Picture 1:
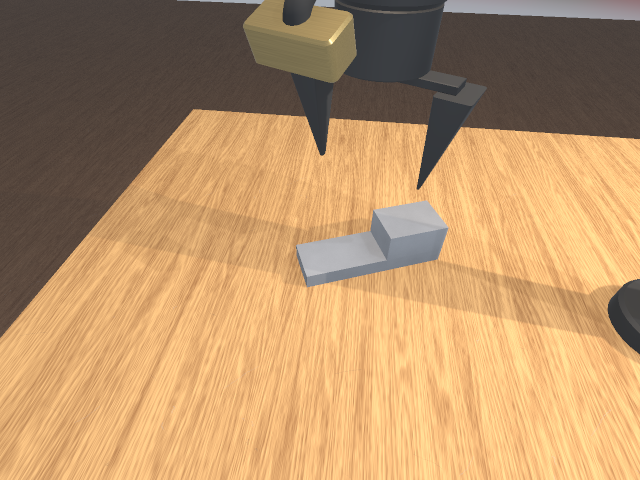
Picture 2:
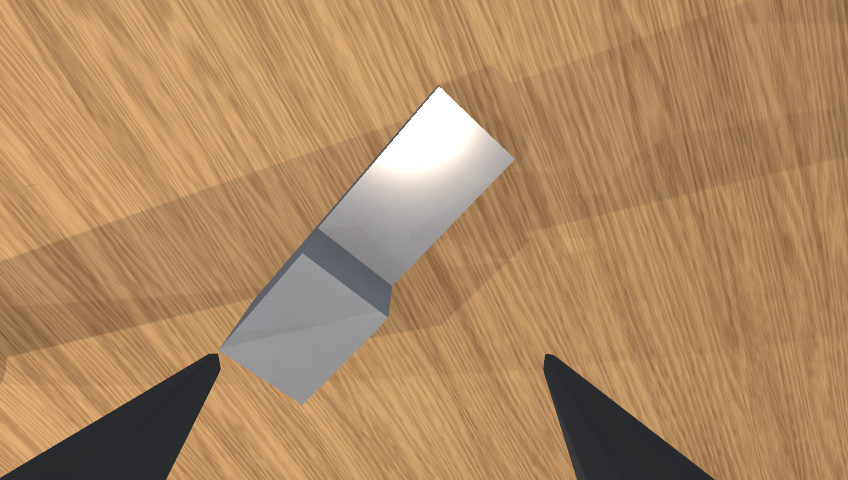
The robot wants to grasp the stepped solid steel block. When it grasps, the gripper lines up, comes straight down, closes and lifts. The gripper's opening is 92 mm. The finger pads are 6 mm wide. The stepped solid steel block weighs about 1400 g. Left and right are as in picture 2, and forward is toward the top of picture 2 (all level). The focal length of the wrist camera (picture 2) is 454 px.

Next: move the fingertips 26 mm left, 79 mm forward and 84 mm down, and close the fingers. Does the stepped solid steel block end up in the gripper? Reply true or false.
false

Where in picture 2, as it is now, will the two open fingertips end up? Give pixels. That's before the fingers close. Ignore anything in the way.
(207, 61) and (442, 63)

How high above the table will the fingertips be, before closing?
17 mm
